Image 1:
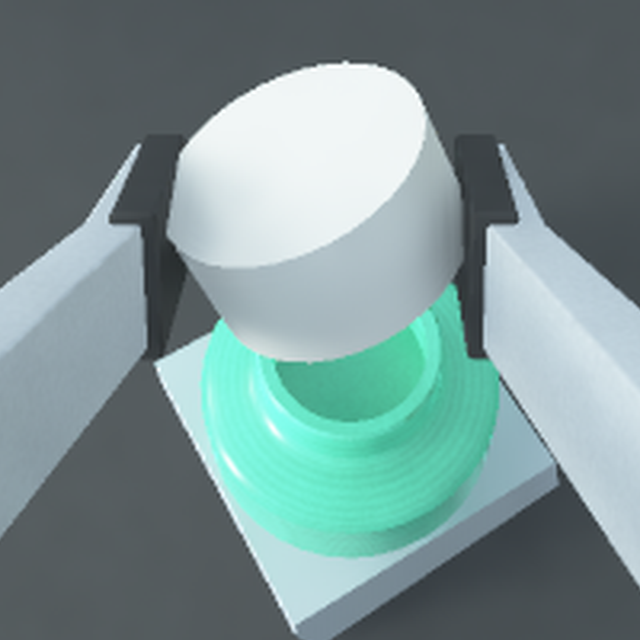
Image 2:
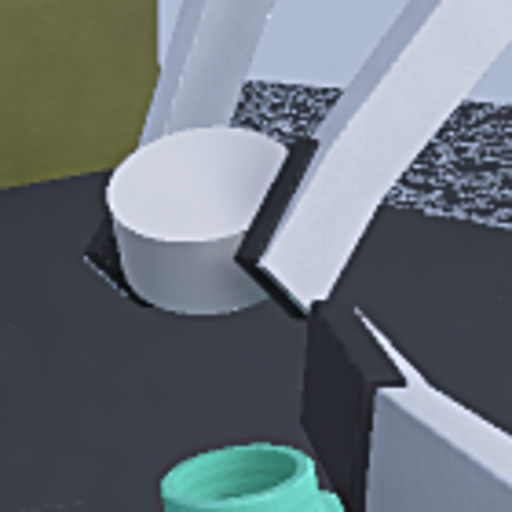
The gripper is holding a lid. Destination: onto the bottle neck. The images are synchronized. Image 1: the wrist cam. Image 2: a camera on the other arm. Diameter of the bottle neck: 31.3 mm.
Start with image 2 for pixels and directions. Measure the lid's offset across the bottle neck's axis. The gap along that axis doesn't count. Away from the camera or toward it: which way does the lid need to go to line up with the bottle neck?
toward
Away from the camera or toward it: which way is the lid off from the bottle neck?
away
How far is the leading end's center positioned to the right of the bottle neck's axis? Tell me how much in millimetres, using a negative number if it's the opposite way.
4.1
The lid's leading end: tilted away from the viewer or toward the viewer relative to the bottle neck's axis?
away
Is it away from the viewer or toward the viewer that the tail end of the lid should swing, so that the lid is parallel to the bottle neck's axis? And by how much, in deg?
away, 28°
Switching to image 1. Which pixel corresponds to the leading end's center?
(343, 254)
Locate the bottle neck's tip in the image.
(349, 346)
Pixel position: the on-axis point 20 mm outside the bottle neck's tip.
(349, 296)
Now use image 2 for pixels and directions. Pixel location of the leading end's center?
(212, 253)
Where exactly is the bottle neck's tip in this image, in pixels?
(235, 472)
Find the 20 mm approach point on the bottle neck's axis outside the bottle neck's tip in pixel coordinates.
(216, 380)
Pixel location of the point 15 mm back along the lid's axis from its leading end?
(203, 195)
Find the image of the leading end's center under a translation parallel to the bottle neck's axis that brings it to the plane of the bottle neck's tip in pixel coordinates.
(254, 464)
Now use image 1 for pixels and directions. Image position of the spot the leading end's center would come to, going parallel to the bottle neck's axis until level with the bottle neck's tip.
(346, 375)
